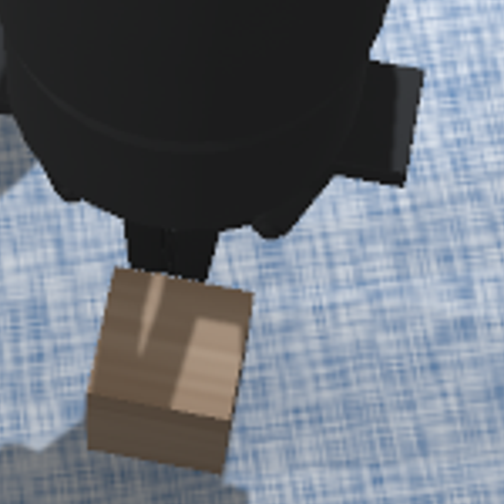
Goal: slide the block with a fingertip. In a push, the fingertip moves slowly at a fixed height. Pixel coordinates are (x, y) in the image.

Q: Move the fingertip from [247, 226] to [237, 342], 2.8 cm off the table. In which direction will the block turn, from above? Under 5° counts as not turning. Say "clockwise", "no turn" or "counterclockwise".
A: clockwise
